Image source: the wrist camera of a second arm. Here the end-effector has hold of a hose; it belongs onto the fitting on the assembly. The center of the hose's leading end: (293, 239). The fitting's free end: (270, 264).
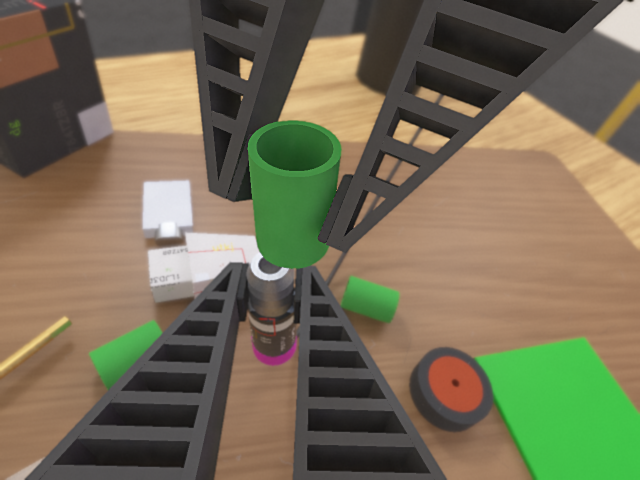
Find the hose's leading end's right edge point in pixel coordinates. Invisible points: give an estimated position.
(329, 239)

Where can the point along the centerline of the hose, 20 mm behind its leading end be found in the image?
(294, 183)

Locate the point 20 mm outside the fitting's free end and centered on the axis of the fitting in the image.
(268, 221)

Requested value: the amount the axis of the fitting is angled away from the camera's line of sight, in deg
37

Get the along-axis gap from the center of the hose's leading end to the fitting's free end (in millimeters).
21.0

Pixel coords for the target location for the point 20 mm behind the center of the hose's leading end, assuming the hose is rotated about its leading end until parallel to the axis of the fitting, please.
(294, 183)

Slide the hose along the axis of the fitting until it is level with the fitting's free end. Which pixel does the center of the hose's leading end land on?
(292, 283)

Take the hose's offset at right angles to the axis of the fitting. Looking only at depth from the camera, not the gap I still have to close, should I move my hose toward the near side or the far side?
Toward the far side.

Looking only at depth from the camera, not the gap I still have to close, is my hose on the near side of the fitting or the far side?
It's on the near side.

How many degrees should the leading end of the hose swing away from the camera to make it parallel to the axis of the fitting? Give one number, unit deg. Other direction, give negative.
0

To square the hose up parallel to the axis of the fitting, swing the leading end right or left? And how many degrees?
0°

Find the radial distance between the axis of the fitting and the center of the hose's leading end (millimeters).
10.2
